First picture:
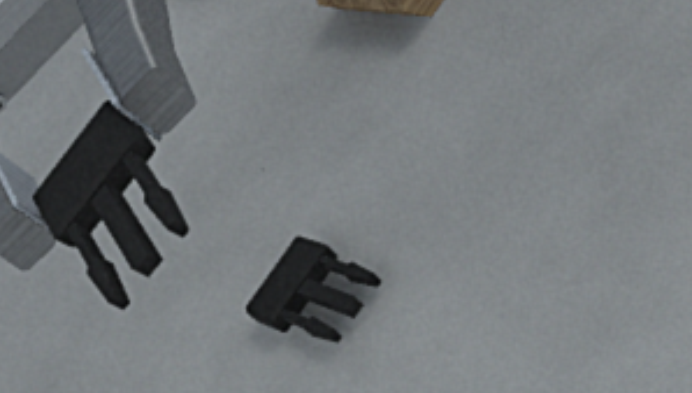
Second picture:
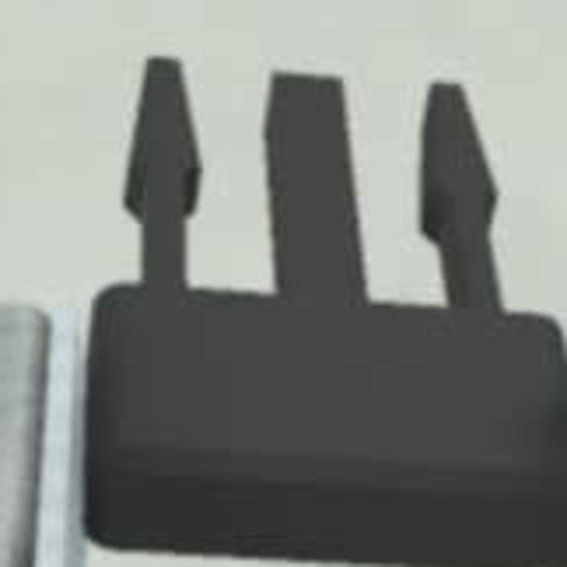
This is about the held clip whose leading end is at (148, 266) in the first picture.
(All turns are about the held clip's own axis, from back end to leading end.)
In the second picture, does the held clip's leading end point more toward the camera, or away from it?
Away
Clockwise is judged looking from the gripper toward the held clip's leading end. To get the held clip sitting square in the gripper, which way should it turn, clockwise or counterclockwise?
Counterclockwise
